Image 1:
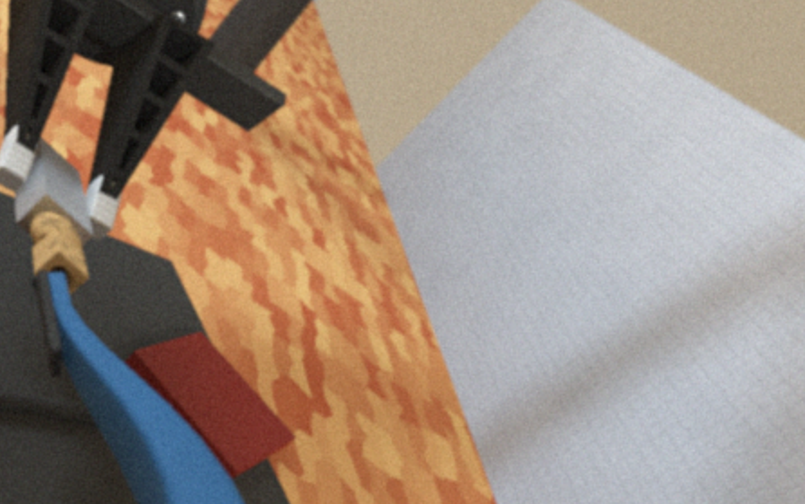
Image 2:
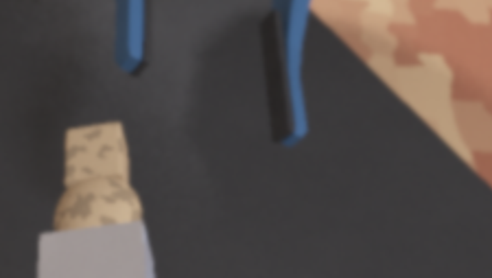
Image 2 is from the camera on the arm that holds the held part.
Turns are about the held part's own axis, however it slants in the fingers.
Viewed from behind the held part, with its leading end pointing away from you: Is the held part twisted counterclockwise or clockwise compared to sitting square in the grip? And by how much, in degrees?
11 degrees counterclockwise

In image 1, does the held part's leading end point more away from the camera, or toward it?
toward

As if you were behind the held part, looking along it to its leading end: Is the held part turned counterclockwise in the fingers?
yes

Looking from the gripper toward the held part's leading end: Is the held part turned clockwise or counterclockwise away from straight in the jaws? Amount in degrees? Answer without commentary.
11 degrees counterclockwise

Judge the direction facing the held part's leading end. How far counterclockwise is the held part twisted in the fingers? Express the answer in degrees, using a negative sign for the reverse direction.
-11
